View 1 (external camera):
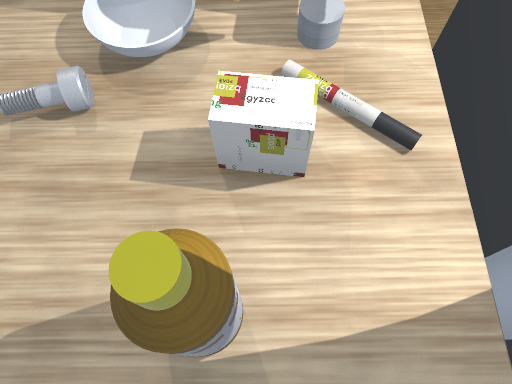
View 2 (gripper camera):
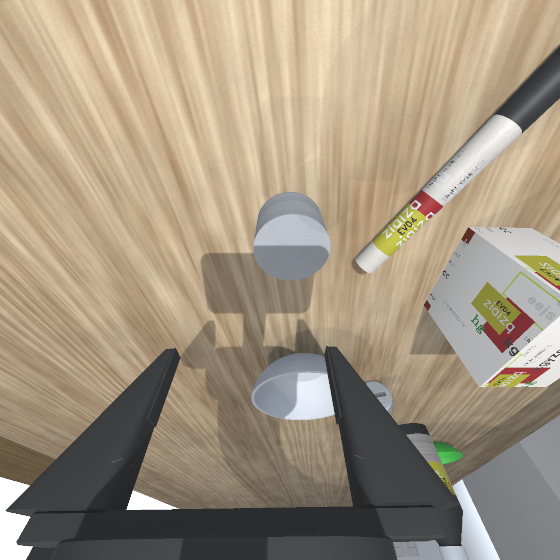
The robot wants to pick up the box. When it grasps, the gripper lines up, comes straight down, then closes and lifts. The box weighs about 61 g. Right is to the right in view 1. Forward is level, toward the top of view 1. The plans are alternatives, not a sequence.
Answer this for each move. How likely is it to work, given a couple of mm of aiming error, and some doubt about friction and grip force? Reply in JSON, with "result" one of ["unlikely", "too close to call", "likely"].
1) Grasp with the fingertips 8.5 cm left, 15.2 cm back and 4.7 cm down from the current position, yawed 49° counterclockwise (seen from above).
{"result": "unlikely"}
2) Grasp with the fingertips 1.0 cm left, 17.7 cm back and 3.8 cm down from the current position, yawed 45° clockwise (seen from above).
{"result": "unlikely"}
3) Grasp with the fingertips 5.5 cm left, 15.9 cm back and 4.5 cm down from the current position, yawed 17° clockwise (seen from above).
{"result": "likely"}
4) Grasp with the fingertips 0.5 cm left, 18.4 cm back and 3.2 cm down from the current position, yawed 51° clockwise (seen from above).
{"result": "unlikely"}
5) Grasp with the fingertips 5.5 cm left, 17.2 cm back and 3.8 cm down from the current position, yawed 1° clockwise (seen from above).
{"result": "unlikely"}
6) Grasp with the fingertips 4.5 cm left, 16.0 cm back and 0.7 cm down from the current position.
{"result": "unlikely"}
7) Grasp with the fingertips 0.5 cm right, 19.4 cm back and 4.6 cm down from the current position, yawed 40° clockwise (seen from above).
{"result": "unlikely"}
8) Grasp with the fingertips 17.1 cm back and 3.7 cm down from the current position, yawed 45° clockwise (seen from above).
{"result": "unlikely"}
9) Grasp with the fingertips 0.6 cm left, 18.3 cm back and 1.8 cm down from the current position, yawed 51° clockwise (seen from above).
{"result": "unlikely"}
